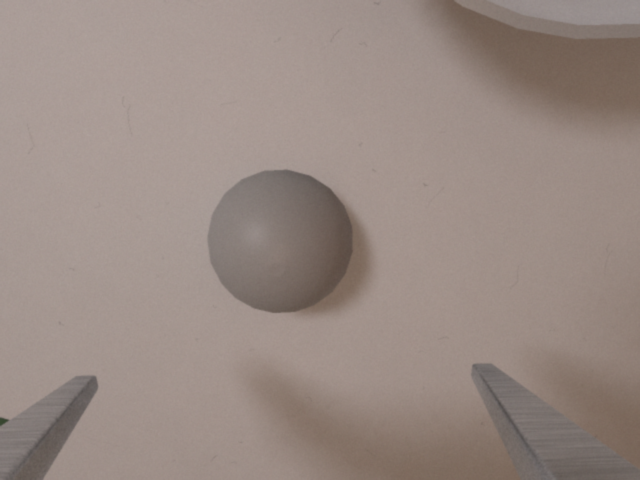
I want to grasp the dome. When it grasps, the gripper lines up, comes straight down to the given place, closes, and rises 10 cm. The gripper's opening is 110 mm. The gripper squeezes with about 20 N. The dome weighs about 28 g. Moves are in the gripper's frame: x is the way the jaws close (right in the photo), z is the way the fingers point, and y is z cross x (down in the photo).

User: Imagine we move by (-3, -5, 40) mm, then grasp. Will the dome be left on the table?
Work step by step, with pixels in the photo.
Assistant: Open fingertips: (134, 302) and (428, 294)
Their height above the table: 15 mm
Way in: clear.
The fingers overlap it by 9 mm from their tips.
They meet a corner or a slope.
That's too steep for friction to hold.
Answer: Yes.

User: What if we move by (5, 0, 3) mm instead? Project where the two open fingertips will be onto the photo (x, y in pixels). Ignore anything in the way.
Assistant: (117, 375) and (483, 364)

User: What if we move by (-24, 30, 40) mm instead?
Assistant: (97, 379) and (371, 371)
